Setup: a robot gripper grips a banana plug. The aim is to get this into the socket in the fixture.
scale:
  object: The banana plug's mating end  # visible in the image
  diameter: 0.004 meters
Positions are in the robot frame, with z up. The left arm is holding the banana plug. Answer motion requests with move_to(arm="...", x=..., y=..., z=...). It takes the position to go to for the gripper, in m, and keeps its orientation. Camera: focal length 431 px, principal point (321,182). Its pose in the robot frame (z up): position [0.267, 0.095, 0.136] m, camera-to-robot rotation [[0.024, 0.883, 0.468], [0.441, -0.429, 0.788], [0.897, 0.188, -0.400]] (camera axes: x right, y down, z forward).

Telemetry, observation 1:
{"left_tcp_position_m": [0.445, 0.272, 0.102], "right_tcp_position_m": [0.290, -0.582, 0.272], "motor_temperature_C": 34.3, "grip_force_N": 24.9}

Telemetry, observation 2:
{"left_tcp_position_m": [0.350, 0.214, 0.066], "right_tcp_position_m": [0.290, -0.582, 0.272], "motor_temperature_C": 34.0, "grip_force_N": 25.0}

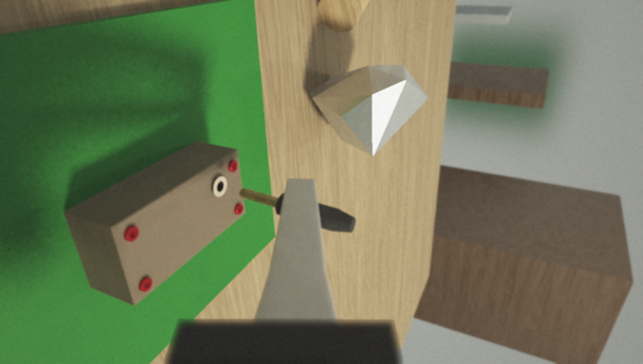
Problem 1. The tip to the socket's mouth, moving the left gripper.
move_to(arm="left", x=0.350, y=0.215, z=0.055)

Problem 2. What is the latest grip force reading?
25.0 N

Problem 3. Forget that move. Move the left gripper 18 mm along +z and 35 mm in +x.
move_to(arm="left", x=0.385, y=0.214, z=0.084)
